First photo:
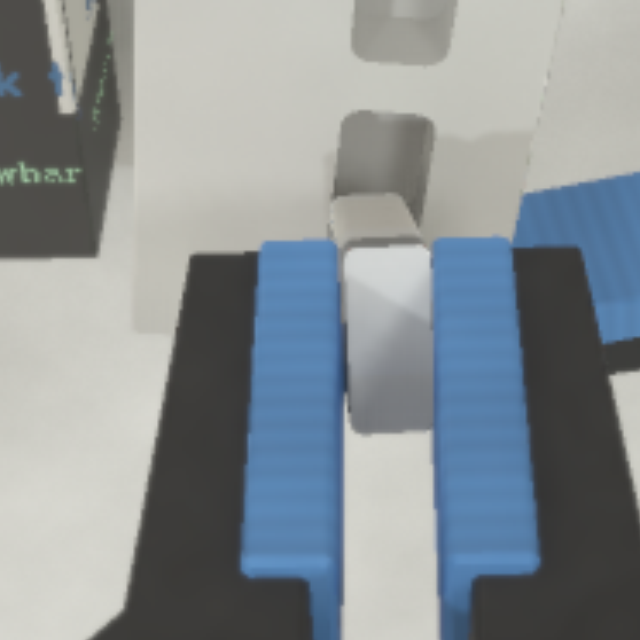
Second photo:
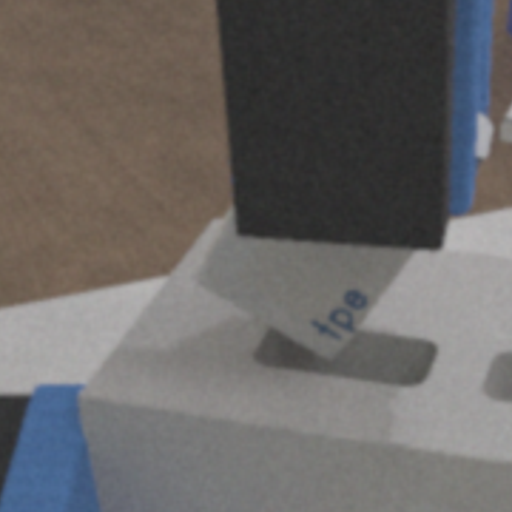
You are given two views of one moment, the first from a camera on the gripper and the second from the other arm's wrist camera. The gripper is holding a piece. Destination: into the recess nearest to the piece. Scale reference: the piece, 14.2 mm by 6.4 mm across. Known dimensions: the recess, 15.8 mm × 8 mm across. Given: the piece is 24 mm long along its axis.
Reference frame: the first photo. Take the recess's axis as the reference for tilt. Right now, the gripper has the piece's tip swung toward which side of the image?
Left

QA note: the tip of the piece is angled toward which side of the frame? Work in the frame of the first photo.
Left

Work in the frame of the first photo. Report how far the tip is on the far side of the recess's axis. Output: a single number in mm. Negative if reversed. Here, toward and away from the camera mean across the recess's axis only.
6.8

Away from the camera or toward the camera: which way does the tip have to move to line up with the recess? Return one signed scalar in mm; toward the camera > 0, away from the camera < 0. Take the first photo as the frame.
6.8

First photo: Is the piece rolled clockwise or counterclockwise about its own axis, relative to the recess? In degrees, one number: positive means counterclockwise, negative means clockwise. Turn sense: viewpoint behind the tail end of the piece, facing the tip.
6.9

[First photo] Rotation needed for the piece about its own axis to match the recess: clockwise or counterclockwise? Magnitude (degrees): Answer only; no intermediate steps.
6.9 degrees clockwise

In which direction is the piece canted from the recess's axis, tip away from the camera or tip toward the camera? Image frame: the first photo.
away

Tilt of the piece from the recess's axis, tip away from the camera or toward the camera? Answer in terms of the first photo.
away
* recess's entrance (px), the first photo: [380, 185]
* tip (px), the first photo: [370, 275]
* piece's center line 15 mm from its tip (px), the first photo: [381, 313]
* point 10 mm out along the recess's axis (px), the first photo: [381, 264]
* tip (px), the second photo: [271, 302]
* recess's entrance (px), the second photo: [346, 352]
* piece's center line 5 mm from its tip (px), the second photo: [297, 263]
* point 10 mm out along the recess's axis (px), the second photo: [344, 252]
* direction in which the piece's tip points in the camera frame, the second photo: [-0.54, 0.58, 0.61]
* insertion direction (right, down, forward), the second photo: [-0.03, 0.78, 0.62]
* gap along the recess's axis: 4.0 mm
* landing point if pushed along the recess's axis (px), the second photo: [273, 340]
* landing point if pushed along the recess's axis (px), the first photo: [369, 244]

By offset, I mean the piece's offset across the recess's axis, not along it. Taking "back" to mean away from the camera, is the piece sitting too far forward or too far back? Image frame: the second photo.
too far back

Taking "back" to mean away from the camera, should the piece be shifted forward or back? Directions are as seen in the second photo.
forward
